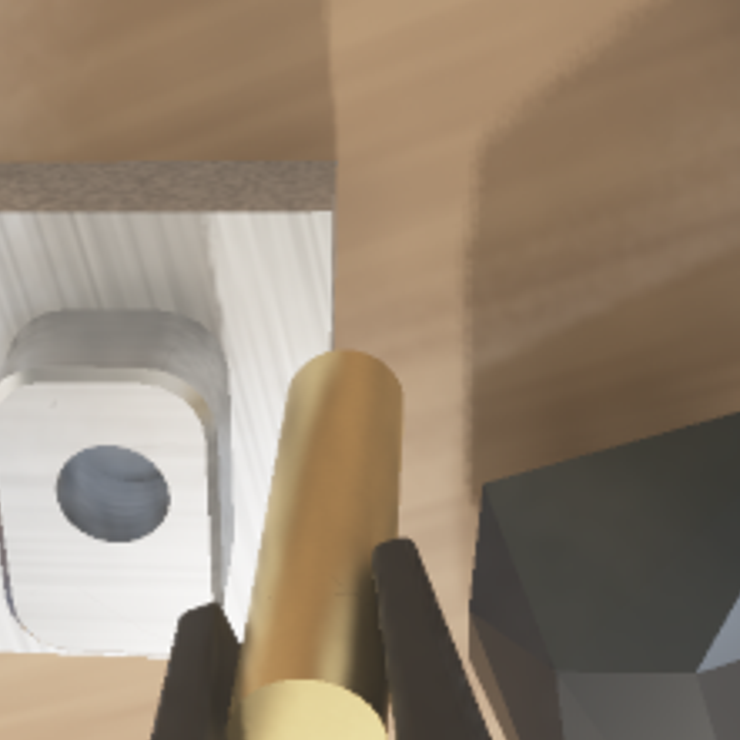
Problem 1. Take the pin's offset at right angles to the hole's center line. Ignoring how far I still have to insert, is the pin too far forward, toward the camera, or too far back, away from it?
It's too far forward.

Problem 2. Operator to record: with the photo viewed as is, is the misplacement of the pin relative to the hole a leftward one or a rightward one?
Rightward

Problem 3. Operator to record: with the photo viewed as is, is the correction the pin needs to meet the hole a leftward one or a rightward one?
Leftward
